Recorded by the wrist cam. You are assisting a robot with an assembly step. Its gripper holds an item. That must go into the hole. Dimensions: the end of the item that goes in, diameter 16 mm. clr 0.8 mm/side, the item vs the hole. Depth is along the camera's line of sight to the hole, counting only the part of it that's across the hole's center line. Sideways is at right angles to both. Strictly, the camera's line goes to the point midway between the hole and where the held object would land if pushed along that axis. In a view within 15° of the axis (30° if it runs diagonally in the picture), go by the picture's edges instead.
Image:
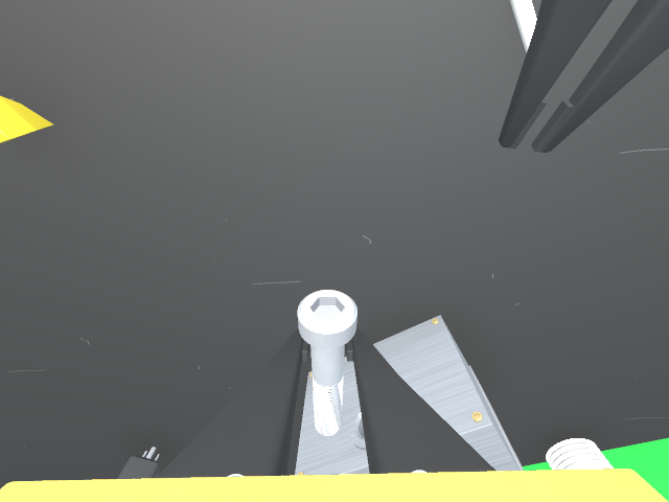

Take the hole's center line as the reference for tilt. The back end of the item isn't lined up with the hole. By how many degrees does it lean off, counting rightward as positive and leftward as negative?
+19°

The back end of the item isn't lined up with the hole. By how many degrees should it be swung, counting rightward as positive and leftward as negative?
-19°

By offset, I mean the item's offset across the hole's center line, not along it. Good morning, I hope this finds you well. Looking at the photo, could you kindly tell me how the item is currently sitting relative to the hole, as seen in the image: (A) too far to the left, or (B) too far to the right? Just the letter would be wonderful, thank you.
A

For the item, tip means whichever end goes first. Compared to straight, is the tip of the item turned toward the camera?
No
